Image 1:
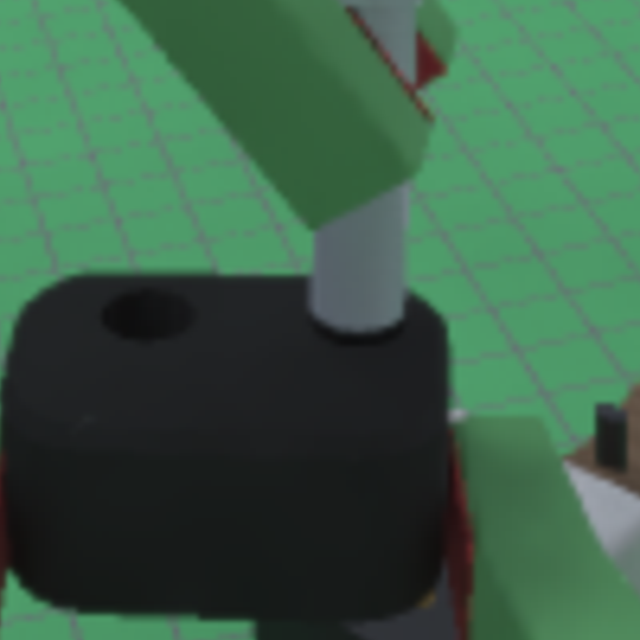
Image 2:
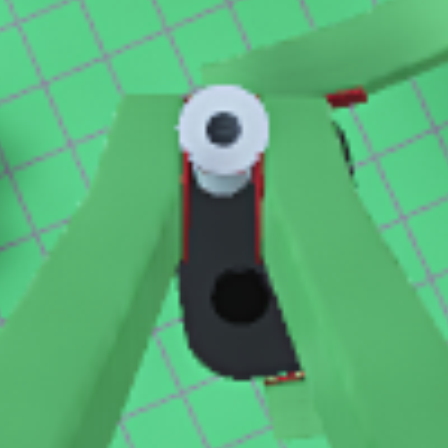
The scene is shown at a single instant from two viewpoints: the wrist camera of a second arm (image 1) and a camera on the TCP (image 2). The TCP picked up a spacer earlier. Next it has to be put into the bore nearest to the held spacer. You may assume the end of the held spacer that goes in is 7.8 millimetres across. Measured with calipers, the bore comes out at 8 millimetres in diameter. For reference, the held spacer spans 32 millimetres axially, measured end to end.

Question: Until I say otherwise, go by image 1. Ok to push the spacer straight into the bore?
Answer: Yes. It's lined up and straight, so guide it straight in.
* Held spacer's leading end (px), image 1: (357, 305)
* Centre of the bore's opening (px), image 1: (357, 320)
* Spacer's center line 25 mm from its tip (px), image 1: (366, 38)
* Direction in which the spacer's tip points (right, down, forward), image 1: [-0.01, 0.91, 0.42]
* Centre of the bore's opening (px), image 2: (222, 168)
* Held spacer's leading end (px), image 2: (222, 166)
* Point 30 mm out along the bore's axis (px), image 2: (222, 135)
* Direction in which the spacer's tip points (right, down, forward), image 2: [-0.01, 0.35, 0.94]
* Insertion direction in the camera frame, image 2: [-0.01, 0.35, 0.94]
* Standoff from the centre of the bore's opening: 1.5 mm
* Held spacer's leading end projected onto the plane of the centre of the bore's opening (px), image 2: (222, 168)
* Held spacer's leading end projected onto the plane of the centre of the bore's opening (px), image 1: (357, 320)
